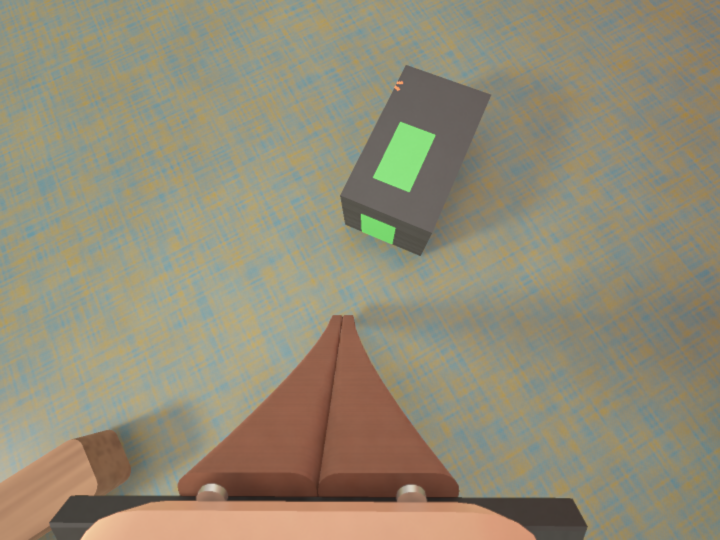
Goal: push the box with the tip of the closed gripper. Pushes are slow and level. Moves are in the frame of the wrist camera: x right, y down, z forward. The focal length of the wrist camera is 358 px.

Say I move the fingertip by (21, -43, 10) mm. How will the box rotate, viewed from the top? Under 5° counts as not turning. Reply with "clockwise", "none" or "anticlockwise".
none

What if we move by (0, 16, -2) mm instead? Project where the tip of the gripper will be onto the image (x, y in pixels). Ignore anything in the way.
(342, 361)

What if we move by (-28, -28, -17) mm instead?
(260, 248)

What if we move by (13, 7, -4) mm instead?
(376, 340)
